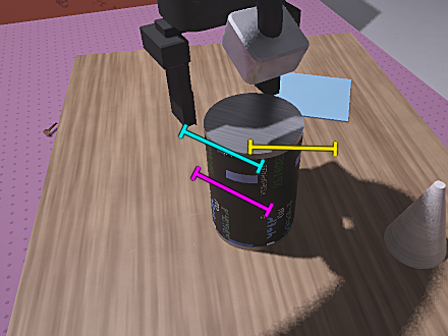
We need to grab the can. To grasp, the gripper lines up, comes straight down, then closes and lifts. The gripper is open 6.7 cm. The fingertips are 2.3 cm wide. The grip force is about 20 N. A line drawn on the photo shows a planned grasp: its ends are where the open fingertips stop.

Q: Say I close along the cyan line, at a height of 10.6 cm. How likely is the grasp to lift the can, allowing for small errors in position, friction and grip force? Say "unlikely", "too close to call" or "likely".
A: unlikely
